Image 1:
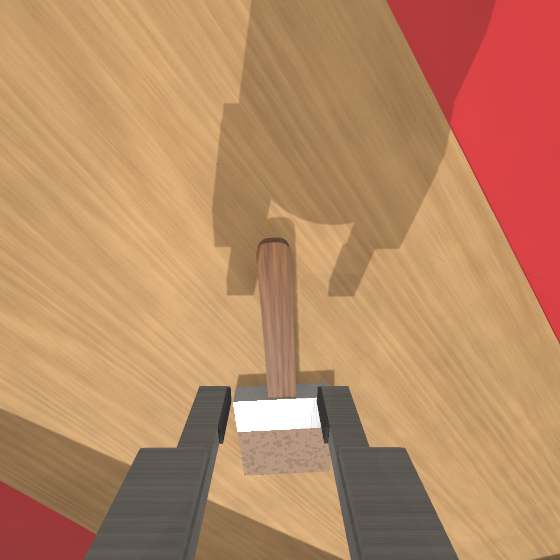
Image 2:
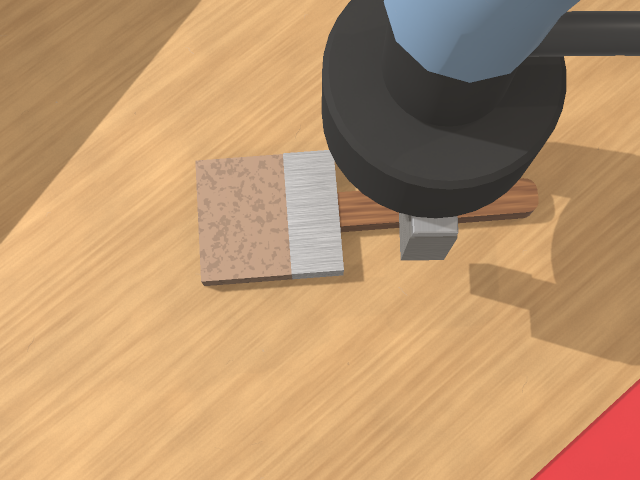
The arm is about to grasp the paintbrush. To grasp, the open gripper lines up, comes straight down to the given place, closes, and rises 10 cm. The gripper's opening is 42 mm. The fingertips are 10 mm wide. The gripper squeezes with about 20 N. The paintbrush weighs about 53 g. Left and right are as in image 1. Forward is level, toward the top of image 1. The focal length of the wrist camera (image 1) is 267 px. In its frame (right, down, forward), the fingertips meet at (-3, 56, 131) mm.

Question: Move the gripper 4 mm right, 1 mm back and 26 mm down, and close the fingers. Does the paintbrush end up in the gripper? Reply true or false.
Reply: false

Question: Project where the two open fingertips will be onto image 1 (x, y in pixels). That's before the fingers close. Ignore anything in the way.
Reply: (246, 360) and (318, 360)

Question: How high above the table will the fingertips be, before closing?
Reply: 17 mm
